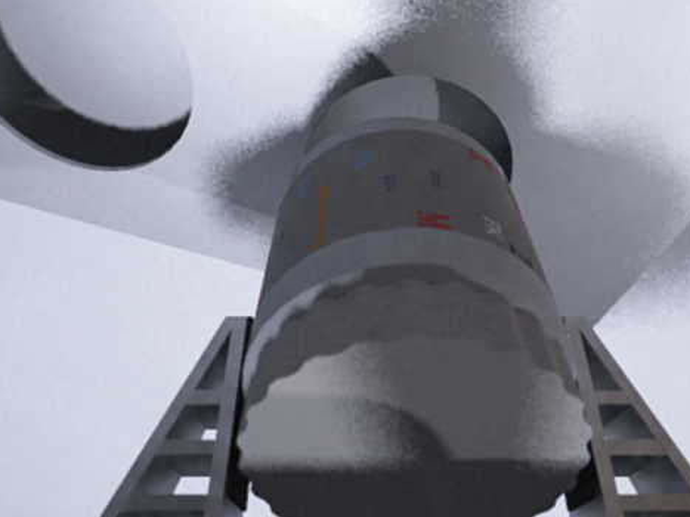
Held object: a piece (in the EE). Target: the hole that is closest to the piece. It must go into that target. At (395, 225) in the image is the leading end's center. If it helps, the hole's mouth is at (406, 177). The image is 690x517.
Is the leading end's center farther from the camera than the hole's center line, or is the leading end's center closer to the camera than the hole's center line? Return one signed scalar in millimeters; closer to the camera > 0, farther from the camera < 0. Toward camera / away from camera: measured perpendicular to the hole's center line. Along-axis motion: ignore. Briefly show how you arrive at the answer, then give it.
Leading end at (395, 225), hole at (406, 177)
Gap along the axis ≈ 27.9 mm
Pushed straight in, it lands at (395, 166)
Its miss has a component of 12.0 px closer to the camera
Scale that way ≈ 3.01 px/mm
Offset = 12.0 / 3.01 = 4.0 mm
So: 4.0
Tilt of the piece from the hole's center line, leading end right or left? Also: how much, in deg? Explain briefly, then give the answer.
Leading end at (395, 225)
50 mm back along its center line: (406, 369)
If it were straight, that would be at (397, 384)
The difference has a component of 9.4 px right
At about 5.34 px/mm, that's 9.4 / 5.34 = 1.8 mm
Its rear end leans asin(1.8 / 50) = 2° that way, so its leading end points left
So: Left, 2 deg
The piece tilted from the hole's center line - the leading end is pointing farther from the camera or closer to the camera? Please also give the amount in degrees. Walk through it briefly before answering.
If it were straight, the piece would be seen about 37° from end-on
It's seen about 32° from end-on
Its rear end leans 37 - 32 = 5° closer to the camera, so its leading end points farther from the camera
So: Farther, 5 deg
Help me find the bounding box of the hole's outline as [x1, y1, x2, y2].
[303, 75, 512, 257]
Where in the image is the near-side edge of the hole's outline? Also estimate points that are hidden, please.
(405, 75)
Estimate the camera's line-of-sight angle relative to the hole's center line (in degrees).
32 deg
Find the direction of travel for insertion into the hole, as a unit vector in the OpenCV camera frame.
[0.03, -0.69, 0.73]
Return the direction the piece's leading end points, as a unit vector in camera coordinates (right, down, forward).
[0.00, -0.63, 0.78]
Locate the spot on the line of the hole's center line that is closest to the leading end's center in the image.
(408, 237)
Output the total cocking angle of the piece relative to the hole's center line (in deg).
5 deg
